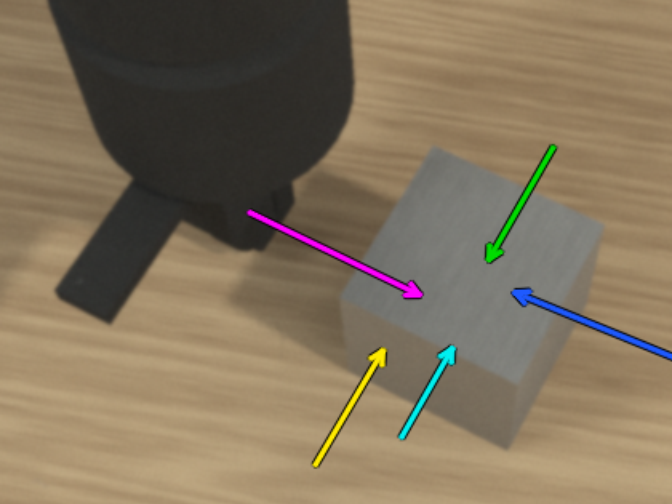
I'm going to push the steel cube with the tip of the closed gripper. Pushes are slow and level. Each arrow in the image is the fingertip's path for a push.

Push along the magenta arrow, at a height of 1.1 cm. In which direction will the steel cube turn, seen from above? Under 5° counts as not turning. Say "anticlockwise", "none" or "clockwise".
none
